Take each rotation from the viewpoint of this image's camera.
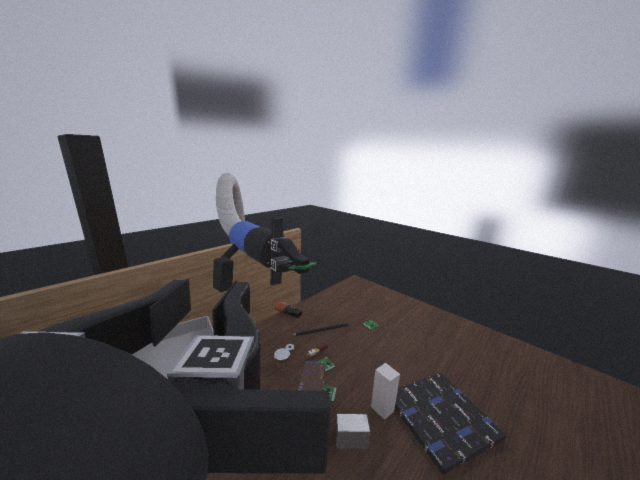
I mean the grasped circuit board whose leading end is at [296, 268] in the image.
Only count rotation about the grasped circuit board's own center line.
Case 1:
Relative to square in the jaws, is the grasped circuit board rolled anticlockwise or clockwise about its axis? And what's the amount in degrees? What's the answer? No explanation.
anticlockwise, 13°

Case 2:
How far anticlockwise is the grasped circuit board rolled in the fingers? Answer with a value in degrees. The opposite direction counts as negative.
13
